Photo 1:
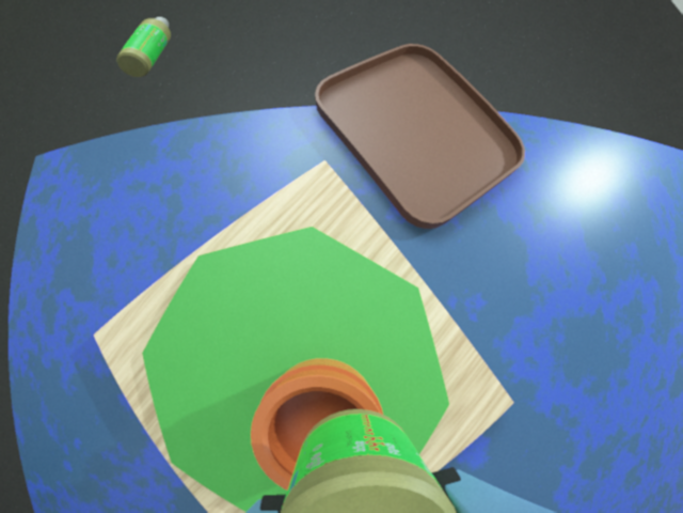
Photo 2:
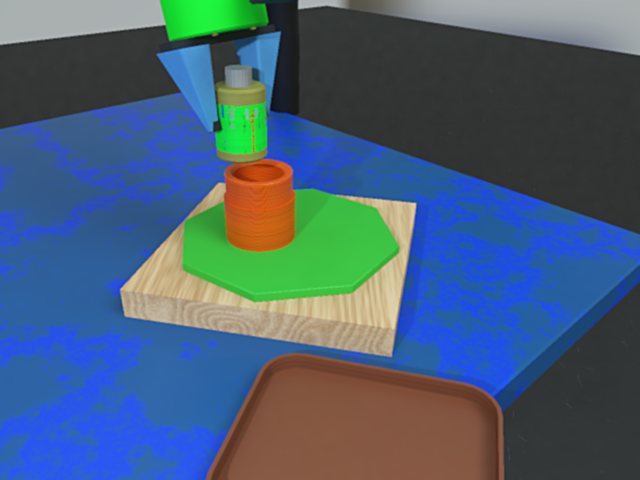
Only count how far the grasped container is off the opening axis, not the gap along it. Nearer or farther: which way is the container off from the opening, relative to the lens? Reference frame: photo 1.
Farther
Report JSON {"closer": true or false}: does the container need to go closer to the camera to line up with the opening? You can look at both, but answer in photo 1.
{"closer": true}
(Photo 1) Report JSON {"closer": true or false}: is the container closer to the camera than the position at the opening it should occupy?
{"closer": false}
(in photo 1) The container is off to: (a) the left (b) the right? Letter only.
b
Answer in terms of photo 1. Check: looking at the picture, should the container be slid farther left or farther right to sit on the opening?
Farther left
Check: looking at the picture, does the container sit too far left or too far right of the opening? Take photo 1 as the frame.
Too far right
